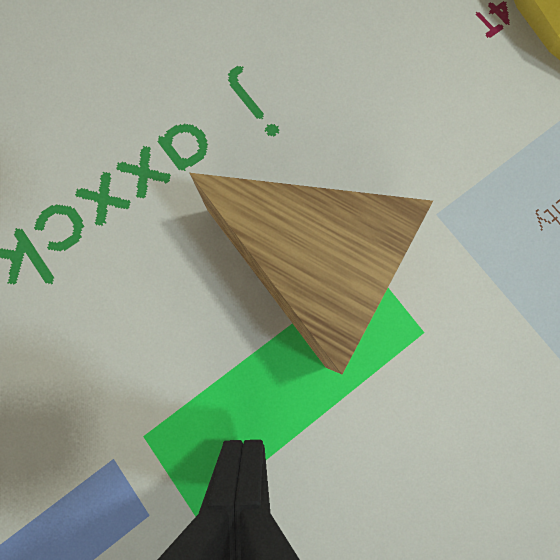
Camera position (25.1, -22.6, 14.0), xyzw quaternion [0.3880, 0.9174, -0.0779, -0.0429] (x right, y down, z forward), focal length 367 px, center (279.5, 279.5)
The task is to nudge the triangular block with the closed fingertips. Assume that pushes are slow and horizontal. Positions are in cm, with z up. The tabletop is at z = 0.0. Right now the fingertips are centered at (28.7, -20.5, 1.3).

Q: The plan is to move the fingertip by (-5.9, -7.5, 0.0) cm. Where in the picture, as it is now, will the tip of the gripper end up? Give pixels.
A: (213, 194)

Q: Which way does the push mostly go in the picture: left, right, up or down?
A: up

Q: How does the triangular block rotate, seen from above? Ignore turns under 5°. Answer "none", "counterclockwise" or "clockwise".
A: clockwise

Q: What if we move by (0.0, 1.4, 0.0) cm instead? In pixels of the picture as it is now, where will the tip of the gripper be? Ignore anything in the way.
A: (275, 507)
